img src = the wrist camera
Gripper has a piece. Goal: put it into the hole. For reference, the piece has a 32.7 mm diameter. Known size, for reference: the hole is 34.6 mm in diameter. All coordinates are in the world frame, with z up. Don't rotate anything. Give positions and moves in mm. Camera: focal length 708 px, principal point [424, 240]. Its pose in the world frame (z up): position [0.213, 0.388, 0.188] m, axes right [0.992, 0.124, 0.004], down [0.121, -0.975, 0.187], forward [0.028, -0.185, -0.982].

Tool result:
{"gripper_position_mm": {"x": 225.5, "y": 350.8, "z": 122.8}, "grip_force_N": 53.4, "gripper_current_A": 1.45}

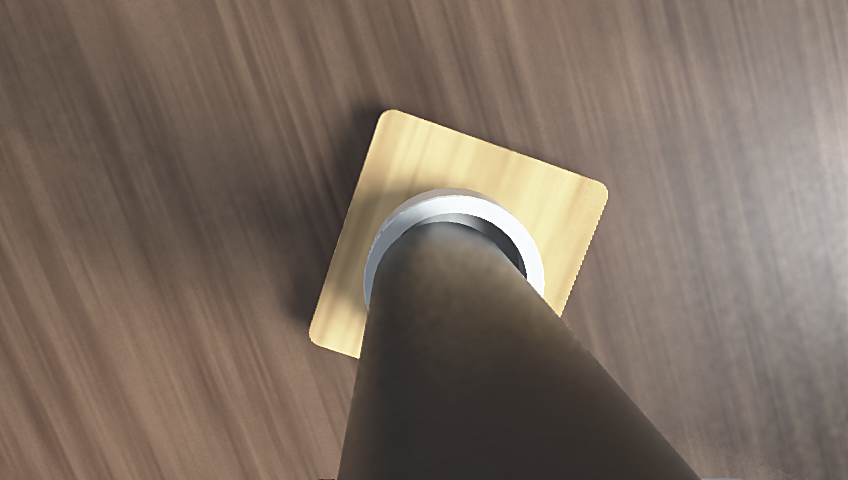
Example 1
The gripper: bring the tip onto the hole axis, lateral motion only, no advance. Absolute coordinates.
{"x": 227.9, "y": 351.9, "z": 122.8}
